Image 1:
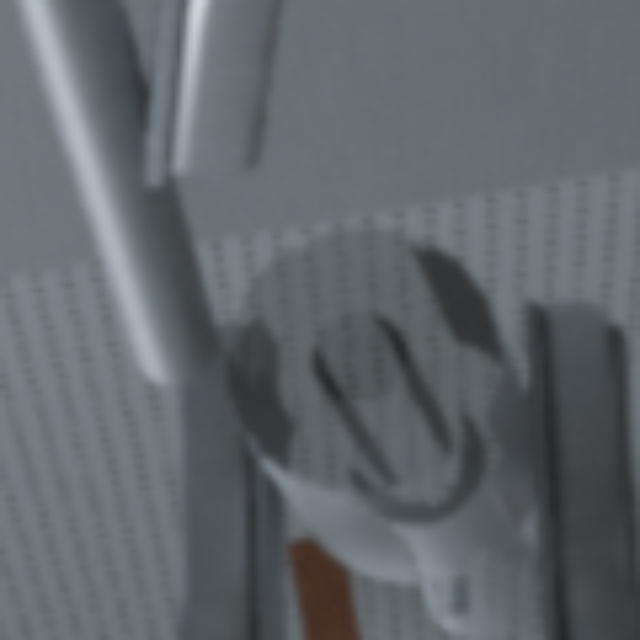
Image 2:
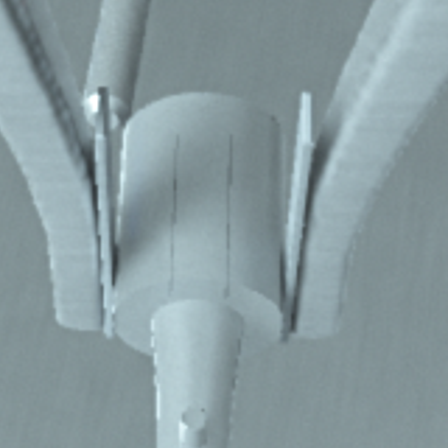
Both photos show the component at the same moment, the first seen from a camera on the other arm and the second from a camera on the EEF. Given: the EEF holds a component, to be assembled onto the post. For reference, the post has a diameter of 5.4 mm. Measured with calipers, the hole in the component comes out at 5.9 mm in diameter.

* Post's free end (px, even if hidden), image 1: x=179, y=353
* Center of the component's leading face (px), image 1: x=359, y=357
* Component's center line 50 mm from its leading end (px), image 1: x=472, y=559
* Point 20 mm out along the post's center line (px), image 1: x=221, y=486
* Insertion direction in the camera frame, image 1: [-0.21, -0.54, -0.82]
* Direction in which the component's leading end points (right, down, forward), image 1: [-0.29, -0.40, -0.87]
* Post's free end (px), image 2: x=104, y=120
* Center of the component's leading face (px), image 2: x=203, y=139
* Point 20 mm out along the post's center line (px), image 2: x=77, y=261
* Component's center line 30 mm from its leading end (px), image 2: x=195, y=389
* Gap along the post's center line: 1.5 mm
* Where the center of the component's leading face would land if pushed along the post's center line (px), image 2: x=205, y=129
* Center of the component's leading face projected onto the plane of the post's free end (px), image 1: x=357, y=346
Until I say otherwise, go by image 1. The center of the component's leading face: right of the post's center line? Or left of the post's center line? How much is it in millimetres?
Right, 10.6 mm
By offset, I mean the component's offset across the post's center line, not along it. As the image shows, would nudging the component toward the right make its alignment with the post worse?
Yes
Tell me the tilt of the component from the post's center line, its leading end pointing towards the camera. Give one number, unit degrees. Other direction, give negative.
7
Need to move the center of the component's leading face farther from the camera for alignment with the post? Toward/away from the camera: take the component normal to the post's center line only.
Yes
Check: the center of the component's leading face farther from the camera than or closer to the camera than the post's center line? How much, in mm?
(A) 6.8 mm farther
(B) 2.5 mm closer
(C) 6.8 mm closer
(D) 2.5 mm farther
B
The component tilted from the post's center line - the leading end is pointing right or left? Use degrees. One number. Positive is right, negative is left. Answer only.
-6
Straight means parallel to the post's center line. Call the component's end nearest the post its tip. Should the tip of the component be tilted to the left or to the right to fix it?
The tip should be tilted to the right.
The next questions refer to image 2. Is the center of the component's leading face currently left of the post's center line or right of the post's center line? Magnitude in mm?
Right, 10.8 mm
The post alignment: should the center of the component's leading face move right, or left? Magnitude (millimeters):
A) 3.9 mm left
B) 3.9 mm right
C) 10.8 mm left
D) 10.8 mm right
C
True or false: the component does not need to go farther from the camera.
False
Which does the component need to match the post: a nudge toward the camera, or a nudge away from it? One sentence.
It needs a nudge away from the camera.
